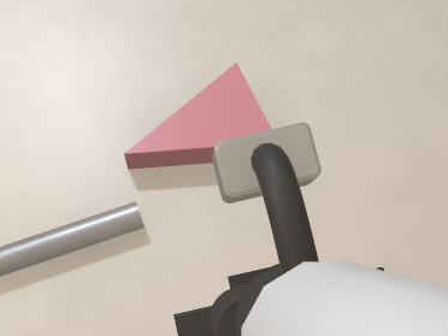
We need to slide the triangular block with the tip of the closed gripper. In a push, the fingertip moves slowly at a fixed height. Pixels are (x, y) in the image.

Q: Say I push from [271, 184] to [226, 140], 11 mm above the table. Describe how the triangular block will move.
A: It slides, and turns counterclockwise by about 10° (seen from above).
